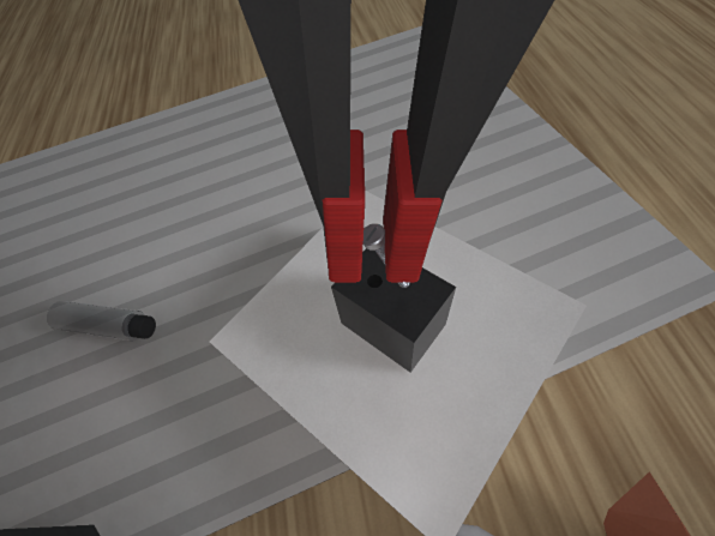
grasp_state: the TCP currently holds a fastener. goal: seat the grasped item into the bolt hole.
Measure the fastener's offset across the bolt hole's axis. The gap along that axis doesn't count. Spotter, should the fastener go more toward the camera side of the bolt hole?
No
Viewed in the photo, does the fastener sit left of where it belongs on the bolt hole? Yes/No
No
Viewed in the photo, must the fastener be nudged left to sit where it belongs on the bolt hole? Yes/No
Yes
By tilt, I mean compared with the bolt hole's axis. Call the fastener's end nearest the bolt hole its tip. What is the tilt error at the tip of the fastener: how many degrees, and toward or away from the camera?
3° away from the camera
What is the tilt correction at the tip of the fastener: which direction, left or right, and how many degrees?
Left, 18°
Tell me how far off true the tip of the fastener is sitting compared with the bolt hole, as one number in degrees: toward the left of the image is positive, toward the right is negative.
-18°
